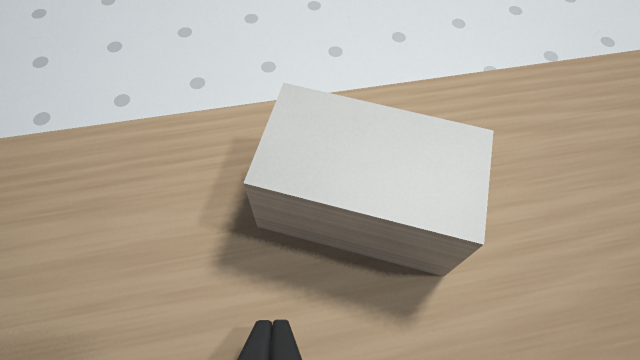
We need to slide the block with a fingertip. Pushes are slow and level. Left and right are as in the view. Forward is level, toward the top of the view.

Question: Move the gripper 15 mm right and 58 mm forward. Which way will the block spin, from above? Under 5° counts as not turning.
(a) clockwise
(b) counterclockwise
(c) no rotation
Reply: a

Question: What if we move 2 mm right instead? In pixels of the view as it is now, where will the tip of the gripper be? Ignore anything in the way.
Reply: (280, 330)

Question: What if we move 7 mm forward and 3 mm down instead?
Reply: (275, 305)
